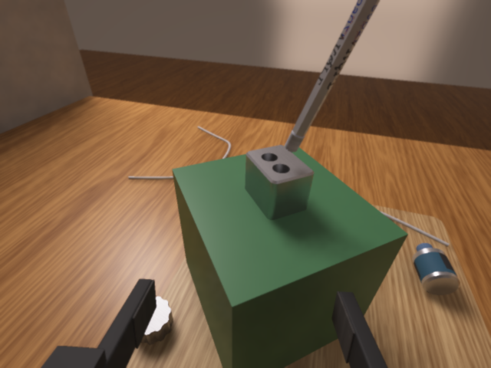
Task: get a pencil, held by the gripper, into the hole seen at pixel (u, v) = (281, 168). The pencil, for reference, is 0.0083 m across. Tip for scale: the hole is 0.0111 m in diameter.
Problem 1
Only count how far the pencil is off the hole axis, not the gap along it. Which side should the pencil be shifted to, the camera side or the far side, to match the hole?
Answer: The camera side, 6.0 mm.
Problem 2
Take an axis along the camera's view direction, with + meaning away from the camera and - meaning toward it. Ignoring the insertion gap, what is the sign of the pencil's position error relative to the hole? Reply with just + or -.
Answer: +
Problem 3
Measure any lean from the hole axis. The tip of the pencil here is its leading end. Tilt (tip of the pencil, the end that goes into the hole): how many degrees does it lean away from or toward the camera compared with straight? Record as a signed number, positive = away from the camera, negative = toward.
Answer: 8°
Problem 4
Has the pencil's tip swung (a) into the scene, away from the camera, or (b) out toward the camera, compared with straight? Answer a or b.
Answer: a
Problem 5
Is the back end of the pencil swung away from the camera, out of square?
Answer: No
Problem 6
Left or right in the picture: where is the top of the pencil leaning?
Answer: Right
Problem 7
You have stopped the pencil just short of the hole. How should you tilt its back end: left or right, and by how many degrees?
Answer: Left, 16°
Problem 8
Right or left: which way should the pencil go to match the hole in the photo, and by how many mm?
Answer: Left, 4.1 mm
